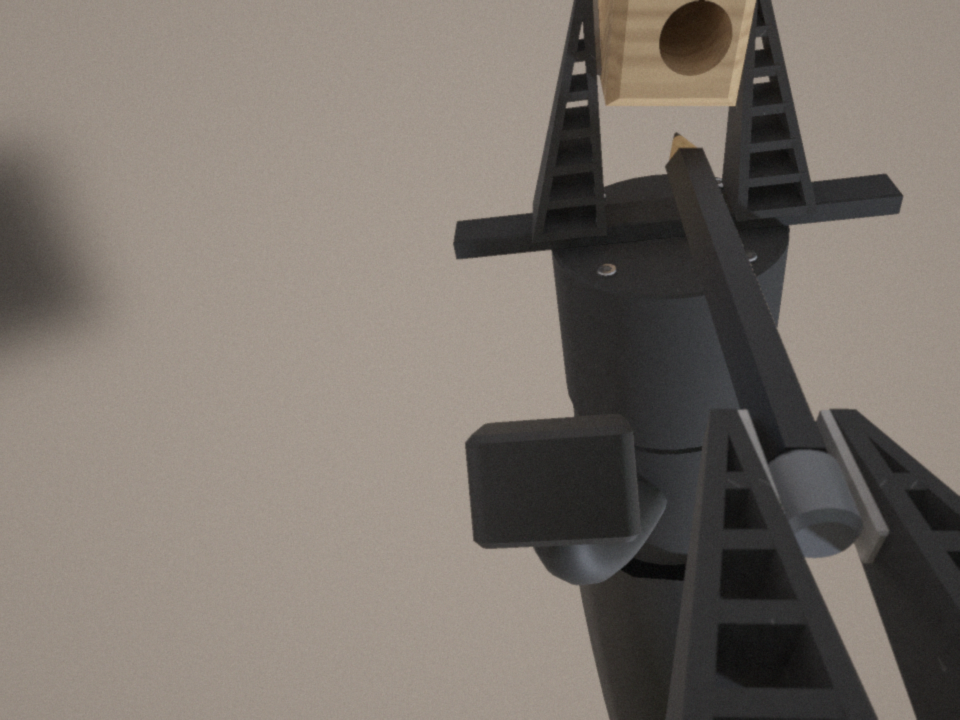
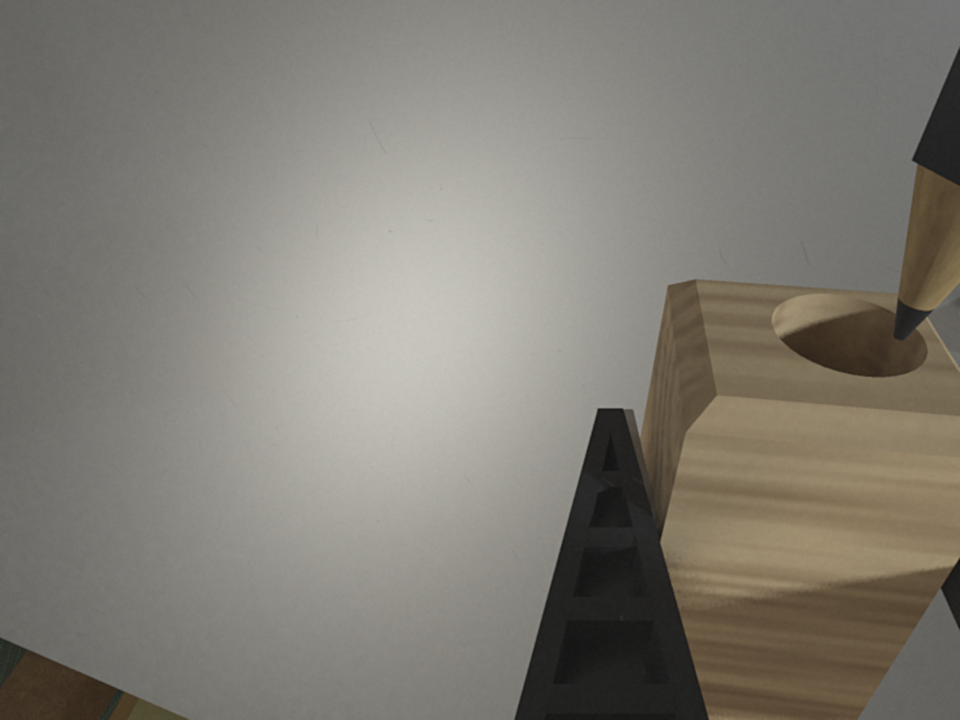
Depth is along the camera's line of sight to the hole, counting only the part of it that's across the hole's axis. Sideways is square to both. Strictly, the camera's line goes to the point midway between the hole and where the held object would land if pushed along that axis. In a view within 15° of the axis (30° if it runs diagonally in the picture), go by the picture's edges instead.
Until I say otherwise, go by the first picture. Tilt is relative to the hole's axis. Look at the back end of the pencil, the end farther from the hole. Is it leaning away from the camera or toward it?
Away
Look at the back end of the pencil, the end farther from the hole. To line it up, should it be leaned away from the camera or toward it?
Toward it
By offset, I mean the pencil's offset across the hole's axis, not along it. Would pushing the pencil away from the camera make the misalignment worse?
Yes
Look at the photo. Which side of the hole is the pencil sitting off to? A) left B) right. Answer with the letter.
A
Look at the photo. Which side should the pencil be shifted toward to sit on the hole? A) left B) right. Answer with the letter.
B
